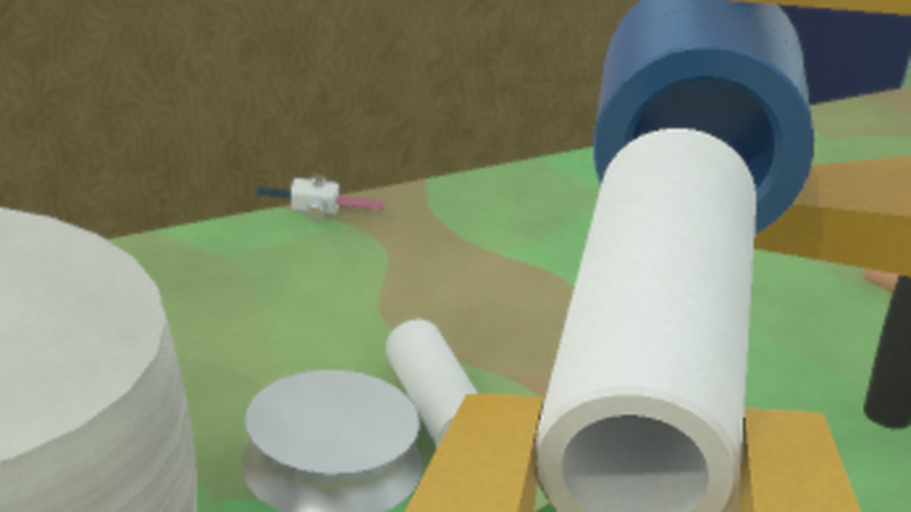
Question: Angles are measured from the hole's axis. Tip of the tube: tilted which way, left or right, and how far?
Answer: 4° to the right

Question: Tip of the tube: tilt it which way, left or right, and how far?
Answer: 4° to the left

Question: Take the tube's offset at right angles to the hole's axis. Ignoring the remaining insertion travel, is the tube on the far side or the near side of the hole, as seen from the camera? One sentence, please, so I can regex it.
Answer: It is on the near side.

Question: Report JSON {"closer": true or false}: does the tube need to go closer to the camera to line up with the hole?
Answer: {"closer": false}

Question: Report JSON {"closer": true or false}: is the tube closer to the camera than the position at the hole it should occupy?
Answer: {"closer": true}

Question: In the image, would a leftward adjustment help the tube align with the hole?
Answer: No
